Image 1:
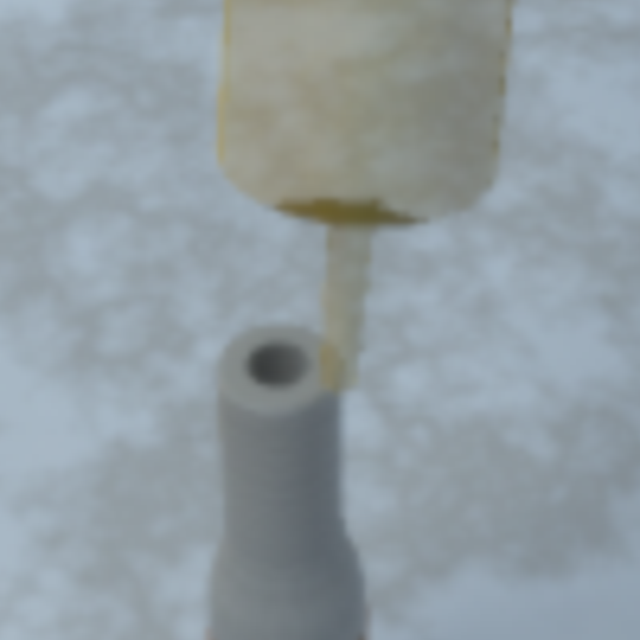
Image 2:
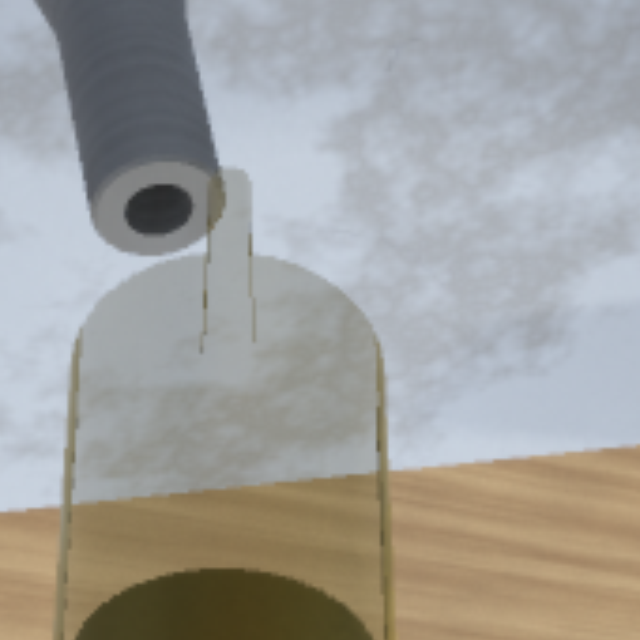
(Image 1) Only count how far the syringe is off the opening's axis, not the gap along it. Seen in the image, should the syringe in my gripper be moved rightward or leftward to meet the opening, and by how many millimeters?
Leftward, 5.1 mm

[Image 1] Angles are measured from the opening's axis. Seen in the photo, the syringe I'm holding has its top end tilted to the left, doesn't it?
No

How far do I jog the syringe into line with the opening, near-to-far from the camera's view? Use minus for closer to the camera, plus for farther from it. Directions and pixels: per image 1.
+4.3 mm

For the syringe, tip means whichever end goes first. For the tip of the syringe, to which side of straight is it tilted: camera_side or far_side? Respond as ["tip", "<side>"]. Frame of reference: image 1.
["tip", "camera_side"]
